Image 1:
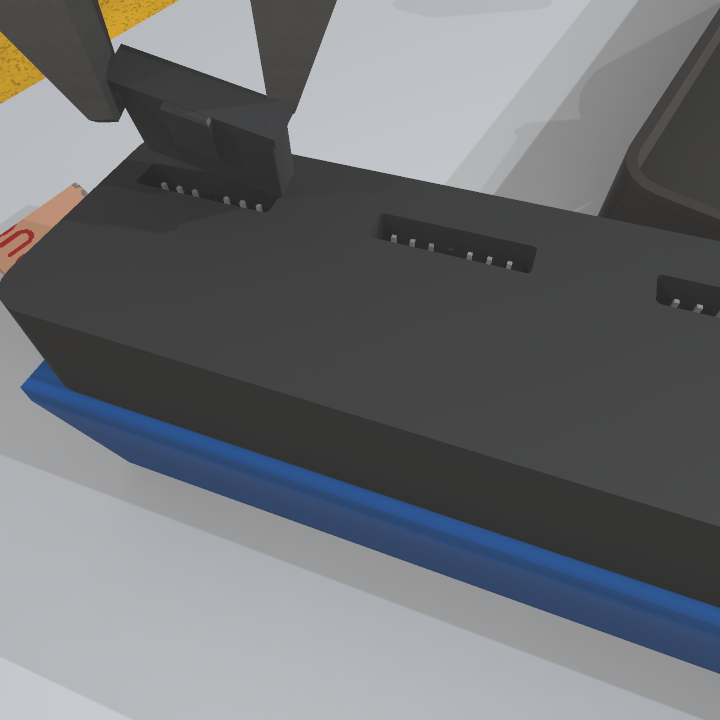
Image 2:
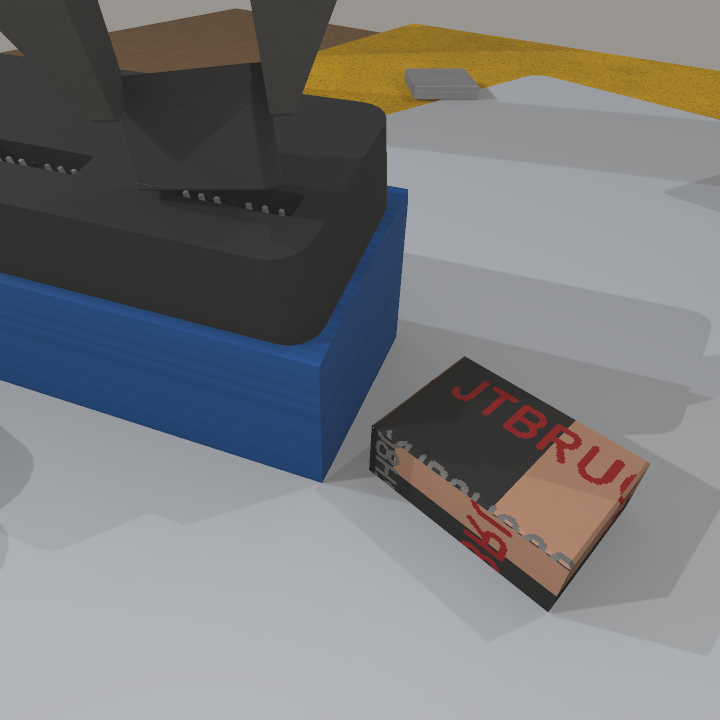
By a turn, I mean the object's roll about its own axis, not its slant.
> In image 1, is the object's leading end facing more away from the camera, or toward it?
away
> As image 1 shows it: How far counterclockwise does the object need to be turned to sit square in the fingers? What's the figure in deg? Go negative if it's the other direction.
23
